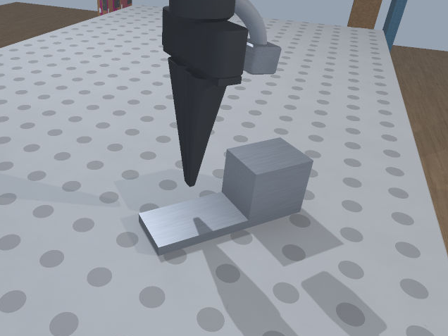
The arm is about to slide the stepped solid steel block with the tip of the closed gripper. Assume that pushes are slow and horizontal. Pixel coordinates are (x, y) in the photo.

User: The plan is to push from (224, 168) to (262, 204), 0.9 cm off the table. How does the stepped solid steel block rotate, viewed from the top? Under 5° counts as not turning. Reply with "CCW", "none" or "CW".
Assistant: CW
